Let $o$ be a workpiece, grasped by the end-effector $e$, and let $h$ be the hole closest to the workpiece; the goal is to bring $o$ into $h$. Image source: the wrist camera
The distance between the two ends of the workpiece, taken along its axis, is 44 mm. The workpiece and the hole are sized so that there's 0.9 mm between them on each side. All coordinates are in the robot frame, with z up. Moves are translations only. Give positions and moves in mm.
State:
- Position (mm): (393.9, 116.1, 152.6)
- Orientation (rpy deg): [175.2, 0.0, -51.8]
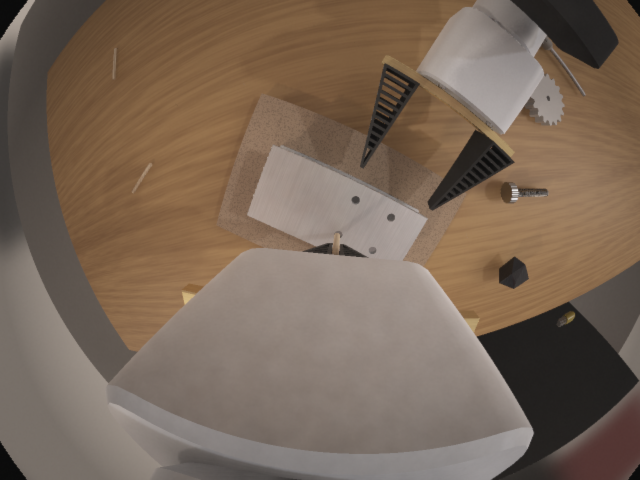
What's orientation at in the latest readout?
[175.2, 0.0, -51.8]
